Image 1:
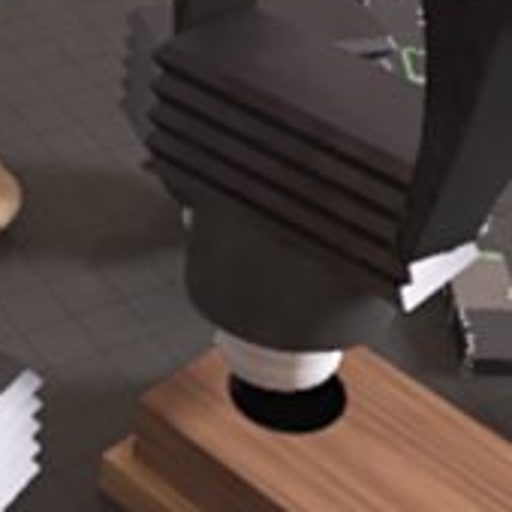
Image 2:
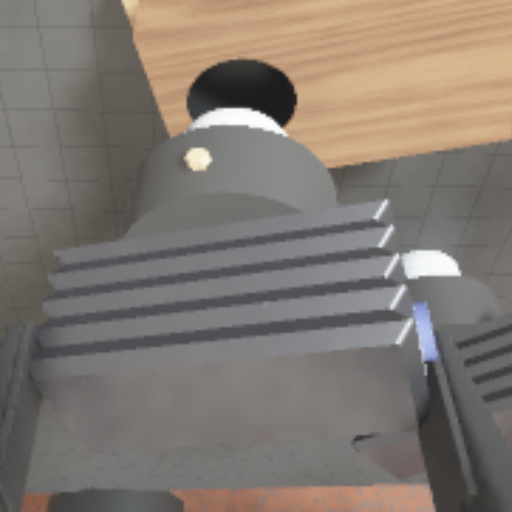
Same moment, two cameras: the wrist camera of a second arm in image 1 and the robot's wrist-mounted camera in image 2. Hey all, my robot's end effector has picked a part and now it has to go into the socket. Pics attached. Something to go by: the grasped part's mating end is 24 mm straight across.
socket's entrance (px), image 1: (287, 391)
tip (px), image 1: (276, 350)
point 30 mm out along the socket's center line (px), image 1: (314, 273)
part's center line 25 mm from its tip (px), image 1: (299, 242)
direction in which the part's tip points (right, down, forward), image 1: [-0.09, 0.69, 0.72]
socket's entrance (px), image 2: (241, 103)
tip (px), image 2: (234, 150)
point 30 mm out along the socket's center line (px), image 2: (245, 206)
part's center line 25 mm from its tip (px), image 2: (230, 241)
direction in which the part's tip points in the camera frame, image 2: [0.09, -0.62, 0.78]
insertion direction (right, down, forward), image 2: [0.04, -0.65, 0.76]
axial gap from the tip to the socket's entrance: 11.0 mm
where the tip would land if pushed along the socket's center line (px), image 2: (233, 116)
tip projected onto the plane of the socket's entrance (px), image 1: (267, 391)

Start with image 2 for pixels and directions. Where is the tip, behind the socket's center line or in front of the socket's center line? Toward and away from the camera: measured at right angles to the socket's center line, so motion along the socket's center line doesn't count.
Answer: behind

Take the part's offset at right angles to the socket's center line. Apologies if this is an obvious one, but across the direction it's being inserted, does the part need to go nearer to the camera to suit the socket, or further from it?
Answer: nearer

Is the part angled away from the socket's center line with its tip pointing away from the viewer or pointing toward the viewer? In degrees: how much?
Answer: 2 deg away

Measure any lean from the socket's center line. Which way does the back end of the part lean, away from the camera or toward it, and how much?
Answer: Toward the camera, 2 degrees.

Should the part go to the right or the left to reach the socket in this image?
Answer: The right

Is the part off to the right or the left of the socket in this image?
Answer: The left

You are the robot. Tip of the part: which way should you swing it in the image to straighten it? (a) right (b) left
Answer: b

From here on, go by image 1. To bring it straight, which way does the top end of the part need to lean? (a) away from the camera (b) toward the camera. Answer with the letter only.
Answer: b

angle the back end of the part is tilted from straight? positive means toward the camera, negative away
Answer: -3°
